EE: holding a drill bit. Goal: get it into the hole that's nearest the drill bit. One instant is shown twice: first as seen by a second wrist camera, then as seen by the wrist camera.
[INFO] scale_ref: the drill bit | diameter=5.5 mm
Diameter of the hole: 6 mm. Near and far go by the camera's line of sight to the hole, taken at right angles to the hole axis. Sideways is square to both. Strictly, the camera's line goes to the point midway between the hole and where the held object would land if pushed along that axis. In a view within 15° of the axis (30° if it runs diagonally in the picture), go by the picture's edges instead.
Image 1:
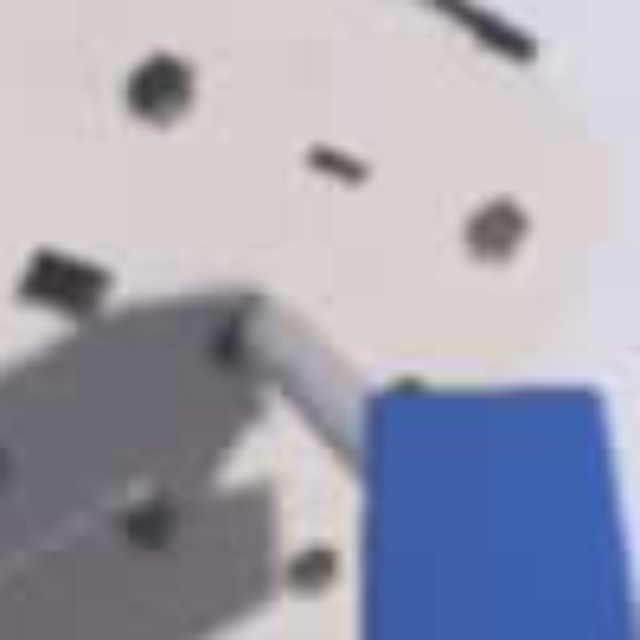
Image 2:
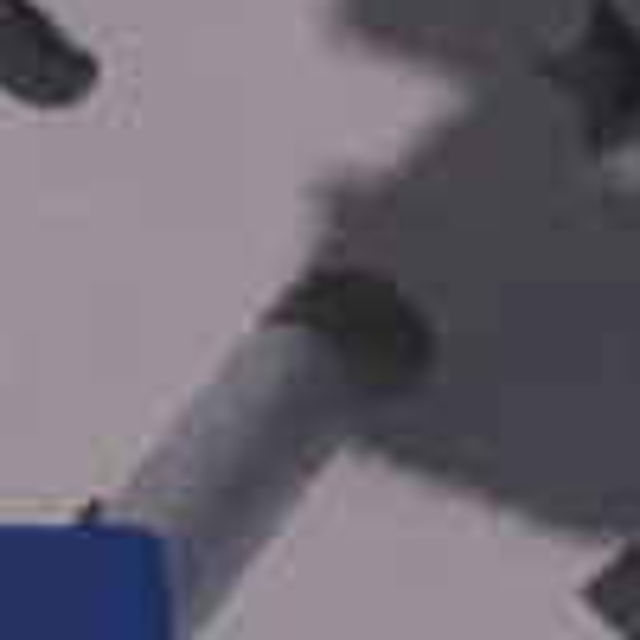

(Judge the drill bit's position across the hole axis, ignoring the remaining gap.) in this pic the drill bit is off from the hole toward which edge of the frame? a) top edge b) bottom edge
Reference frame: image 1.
a

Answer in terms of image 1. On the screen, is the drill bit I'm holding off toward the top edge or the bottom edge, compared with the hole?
top

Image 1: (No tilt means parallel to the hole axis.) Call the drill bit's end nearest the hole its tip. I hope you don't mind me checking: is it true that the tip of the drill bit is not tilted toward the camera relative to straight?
No

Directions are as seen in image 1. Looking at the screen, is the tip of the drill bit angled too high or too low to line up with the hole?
Too high

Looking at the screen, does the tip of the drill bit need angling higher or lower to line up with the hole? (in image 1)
Lower

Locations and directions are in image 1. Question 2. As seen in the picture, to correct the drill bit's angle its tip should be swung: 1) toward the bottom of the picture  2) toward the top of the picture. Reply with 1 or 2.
1
